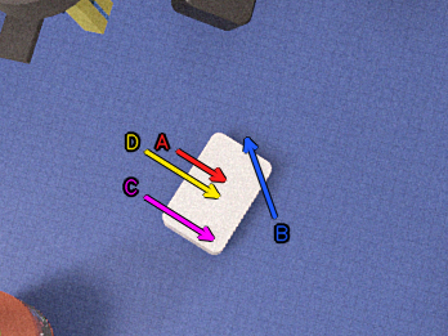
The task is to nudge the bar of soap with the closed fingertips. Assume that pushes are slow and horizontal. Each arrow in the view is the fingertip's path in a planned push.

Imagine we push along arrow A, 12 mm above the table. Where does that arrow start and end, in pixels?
From (178, 151) to (223, 179)

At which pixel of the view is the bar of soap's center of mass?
(216, 194)

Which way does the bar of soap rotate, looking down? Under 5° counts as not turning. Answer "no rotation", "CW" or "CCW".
CW
